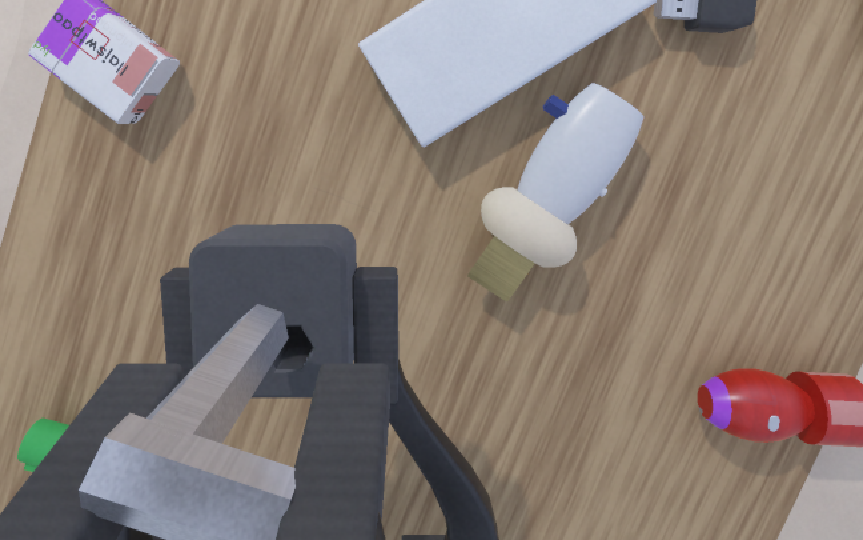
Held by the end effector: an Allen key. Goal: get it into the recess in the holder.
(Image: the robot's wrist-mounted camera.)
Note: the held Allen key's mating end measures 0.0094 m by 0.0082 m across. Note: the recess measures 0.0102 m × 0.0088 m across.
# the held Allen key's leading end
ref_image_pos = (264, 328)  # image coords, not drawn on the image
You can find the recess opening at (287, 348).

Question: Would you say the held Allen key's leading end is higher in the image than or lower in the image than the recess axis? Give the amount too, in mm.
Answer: Higher, 8.3 mm
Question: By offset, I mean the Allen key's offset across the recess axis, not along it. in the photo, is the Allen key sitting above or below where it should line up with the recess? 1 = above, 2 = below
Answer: 1
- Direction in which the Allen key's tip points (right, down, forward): [0.01, -0.08, 1.00]
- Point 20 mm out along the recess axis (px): (258, 397)
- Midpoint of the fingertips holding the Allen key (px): (254, 383)
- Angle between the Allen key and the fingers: 14.6°
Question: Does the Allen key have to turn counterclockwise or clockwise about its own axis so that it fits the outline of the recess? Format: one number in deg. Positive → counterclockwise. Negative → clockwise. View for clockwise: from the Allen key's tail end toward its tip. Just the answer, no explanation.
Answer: 19.4
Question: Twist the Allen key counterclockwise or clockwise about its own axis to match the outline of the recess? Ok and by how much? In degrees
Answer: Counterclockwise, 19.4°
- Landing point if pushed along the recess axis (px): (280, 307)
